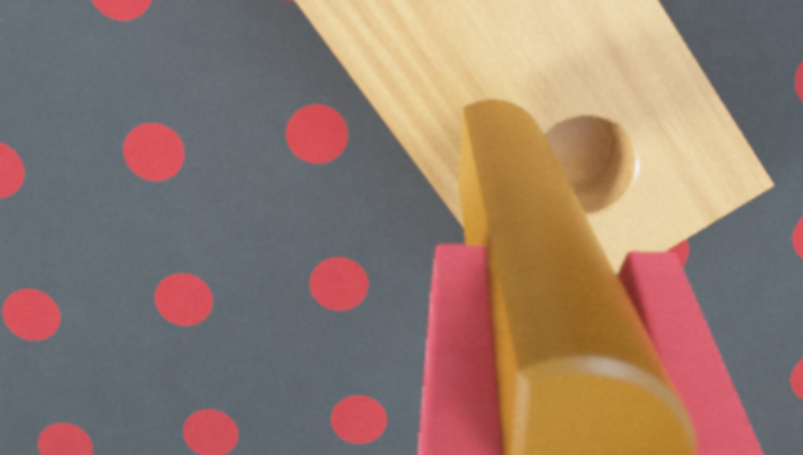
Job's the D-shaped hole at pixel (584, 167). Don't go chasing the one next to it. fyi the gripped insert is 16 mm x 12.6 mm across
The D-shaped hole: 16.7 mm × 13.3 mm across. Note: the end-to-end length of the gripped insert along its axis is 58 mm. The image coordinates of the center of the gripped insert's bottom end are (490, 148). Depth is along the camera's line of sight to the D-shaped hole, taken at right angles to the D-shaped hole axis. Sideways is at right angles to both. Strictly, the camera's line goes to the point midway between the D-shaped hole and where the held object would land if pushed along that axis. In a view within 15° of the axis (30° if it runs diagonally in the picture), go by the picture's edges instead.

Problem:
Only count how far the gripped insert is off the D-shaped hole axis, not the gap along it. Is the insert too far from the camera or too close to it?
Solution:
Too close to the camera, by 13 mm.

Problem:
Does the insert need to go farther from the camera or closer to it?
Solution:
Farther from the camera, by 13 mm.

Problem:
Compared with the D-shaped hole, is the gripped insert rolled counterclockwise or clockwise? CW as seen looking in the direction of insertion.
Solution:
Clockwise

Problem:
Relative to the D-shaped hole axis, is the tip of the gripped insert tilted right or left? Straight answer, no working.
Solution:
Right

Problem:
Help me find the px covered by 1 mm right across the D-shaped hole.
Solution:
6.4

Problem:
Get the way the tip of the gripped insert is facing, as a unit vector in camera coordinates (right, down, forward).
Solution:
[0.06, -0.25, 0.97]

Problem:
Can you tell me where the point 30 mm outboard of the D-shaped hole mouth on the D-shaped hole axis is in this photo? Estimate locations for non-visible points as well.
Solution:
(656, 262)

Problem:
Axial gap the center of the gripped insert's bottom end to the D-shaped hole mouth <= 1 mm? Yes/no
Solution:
No

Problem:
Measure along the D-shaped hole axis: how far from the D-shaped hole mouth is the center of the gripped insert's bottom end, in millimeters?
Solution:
5 mm

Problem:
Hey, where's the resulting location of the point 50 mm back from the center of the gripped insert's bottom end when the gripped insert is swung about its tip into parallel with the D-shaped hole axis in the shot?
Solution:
(583, 366)

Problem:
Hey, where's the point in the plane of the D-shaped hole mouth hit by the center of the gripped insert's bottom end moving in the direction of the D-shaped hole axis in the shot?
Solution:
(485, 136)

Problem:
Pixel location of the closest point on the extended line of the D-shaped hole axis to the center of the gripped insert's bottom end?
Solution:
(594, 180)
